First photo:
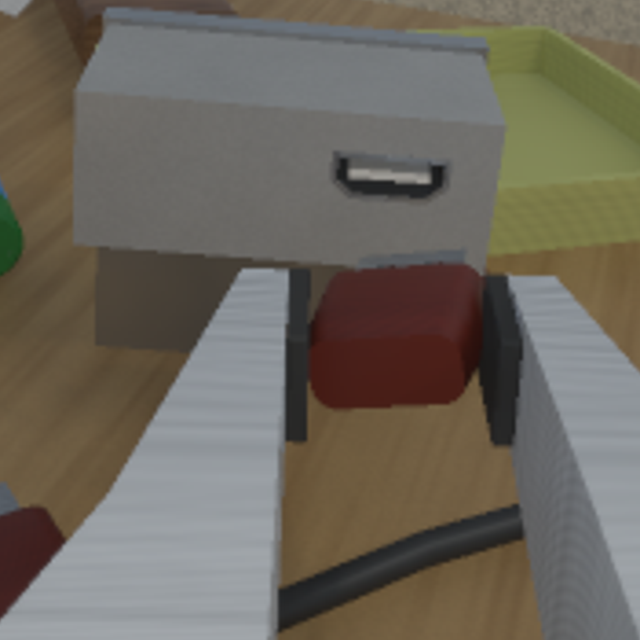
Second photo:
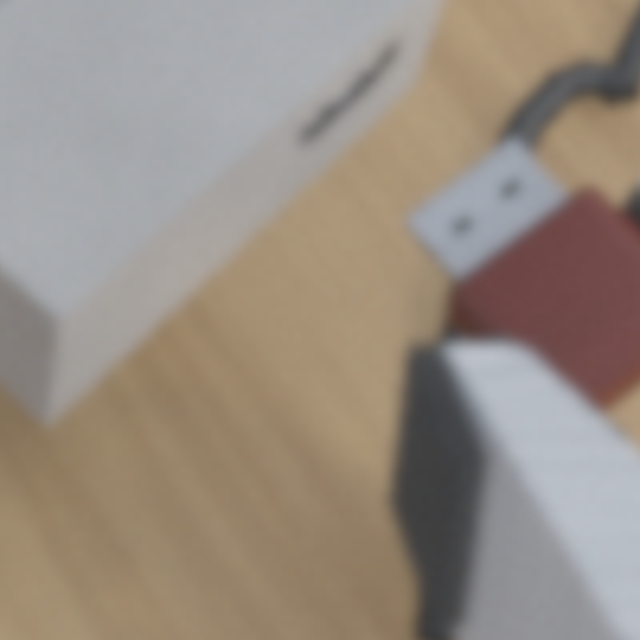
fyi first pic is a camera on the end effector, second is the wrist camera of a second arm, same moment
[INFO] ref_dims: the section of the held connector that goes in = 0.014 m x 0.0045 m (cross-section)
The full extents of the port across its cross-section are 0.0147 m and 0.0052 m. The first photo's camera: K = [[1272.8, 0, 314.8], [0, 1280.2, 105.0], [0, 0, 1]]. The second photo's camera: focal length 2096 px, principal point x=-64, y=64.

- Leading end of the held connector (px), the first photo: x=416, y=267
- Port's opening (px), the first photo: x=390, y=178
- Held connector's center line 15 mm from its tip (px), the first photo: x=399, y=323
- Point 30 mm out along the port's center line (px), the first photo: x=402, y=288
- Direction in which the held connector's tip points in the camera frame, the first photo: [0.21, -0.33, 0.92]
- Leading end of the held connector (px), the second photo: x=458, y=185
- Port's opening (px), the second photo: x=348, y=95
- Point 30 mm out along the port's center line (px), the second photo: x=590, y=281
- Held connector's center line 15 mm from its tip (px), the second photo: x=558, y=293
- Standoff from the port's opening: 13.1 mm
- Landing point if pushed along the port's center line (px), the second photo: x=359, y=109
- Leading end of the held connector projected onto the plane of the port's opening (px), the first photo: x=409, y=222
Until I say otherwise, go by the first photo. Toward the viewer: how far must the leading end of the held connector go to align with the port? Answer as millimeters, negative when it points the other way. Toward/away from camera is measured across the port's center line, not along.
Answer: 7.0
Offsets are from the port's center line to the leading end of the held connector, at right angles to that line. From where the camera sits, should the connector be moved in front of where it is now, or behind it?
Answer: in front
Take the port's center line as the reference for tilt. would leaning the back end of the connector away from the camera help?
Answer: yes
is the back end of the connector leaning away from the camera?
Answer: no
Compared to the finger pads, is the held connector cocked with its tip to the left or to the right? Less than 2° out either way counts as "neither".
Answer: Right
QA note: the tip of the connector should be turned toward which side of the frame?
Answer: Left
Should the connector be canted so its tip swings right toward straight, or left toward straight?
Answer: Left
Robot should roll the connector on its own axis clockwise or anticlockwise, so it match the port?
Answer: clockwise
